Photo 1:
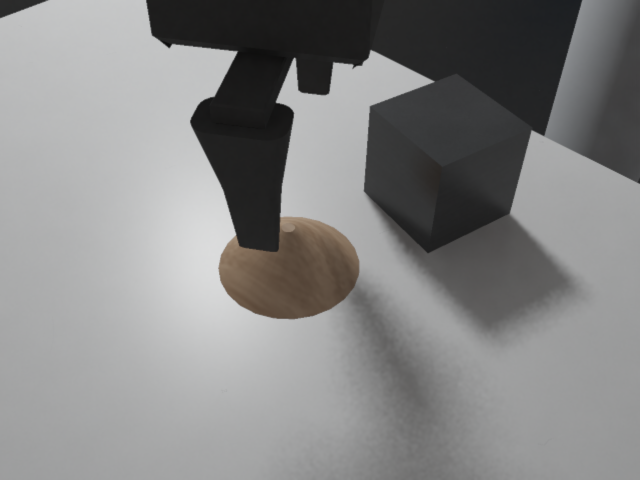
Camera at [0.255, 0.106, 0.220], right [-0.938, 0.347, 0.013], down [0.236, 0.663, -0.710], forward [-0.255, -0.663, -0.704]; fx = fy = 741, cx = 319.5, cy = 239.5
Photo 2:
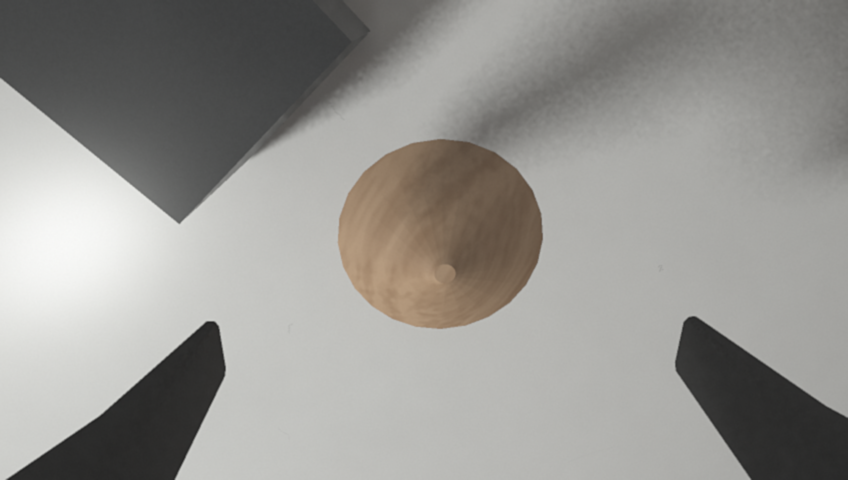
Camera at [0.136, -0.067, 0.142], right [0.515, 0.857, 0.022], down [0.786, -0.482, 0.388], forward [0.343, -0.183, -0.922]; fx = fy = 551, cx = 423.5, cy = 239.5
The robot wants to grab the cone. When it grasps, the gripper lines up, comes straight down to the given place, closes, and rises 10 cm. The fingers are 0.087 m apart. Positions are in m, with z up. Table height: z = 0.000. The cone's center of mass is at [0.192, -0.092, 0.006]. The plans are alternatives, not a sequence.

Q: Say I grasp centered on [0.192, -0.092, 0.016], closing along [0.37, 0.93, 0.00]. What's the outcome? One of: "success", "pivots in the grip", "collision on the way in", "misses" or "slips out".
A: slips out

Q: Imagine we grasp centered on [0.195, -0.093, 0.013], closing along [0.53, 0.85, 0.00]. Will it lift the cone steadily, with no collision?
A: No
